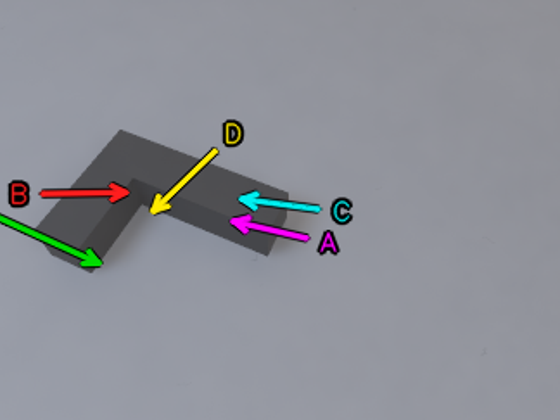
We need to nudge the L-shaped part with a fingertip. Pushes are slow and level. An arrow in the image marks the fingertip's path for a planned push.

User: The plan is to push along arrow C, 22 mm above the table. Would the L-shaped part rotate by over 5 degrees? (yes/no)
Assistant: no

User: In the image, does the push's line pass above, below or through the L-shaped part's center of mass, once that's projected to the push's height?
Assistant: Through it

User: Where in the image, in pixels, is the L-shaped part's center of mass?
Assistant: [161, 198]

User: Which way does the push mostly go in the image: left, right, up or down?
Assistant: left
